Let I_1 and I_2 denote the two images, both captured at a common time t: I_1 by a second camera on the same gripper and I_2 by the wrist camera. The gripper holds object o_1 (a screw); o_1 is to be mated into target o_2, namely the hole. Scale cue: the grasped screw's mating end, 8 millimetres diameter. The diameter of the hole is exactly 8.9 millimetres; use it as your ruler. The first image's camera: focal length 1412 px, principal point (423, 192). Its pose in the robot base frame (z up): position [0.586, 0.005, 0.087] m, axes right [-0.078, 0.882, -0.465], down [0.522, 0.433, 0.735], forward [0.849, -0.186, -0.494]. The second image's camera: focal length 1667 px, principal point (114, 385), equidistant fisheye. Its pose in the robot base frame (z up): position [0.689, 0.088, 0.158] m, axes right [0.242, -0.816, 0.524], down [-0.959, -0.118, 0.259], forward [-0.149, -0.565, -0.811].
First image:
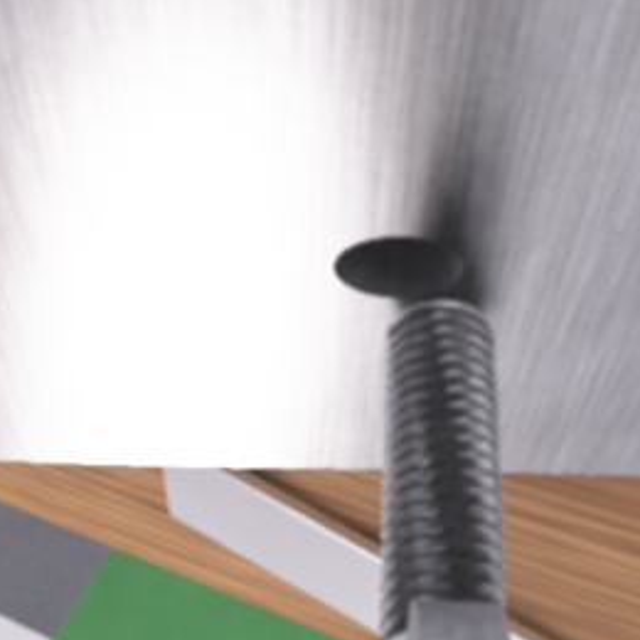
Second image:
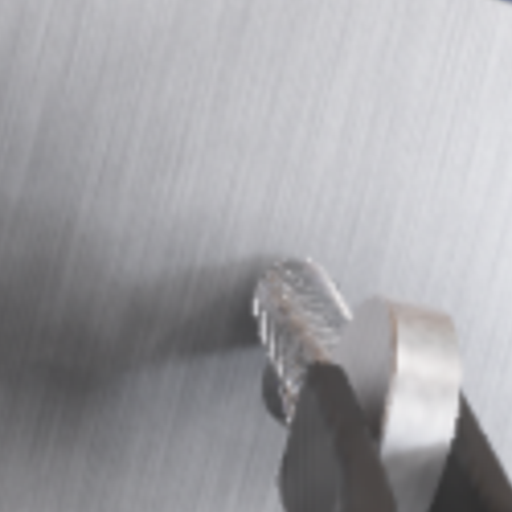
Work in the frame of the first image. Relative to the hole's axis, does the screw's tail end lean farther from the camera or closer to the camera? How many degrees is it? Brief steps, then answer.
If it were straight, the screw would be seen about 64° from end-on
It's seen about 50° from end-on
Its tail end leans 64 - 50 = 14° closer to the camera, so its tip points farther from the camera
Final answer: 14° closer
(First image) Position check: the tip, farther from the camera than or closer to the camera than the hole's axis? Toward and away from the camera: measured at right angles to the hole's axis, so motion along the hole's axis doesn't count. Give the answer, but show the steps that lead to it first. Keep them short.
The first image: tip at (440, 332), hole at (397, 268)
The second image: tip at (295, 298), hole at (309, 385)
Let g be the gap along the axis, d the offset away from the first image's camera, and s the offset to the right in the first image
s ≈ 3.0 mm
In the first image it looks 4.6 mm out along the axis: 0.88 g + 0.48 d - 0.01 s = 4.6
In the second image it looks -5.0 mm across the axis (down is positive): -0.85 d + 0.53 s = -5.0
Solving: g = 1.0 mm, d = 7.8 mm
Final answer: farther
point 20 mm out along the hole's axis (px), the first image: (395, 559)
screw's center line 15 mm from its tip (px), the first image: (442, 510)
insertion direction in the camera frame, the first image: [0.00, -0.85, 0.52]
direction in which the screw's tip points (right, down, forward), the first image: [0.00, -0.70, 0.72]
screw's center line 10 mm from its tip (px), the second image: (312, 341)
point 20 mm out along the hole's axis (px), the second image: (357, 428)
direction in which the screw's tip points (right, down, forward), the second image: [-0.04, -0.41, 0.91]
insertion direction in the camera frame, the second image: [-0.08, -0.17, 0.98]
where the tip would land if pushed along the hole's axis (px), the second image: (293, 296)
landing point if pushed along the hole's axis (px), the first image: (440, 319)
